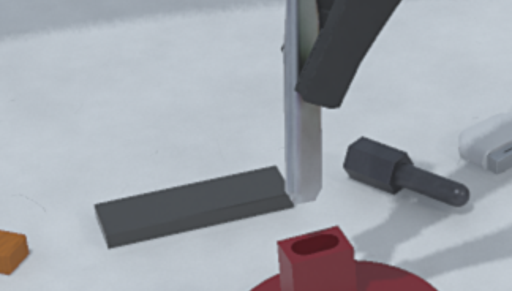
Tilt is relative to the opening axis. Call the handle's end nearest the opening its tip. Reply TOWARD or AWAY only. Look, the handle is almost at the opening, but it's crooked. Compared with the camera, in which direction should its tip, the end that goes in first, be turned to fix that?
AWAY
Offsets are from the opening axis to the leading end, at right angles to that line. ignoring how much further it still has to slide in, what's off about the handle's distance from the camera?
it's too far
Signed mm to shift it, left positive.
-2.4 mm
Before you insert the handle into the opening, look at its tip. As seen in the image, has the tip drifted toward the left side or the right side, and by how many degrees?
The left side, 4 degrees
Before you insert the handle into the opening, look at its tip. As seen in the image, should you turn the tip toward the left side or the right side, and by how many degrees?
The right side, 4 degrees
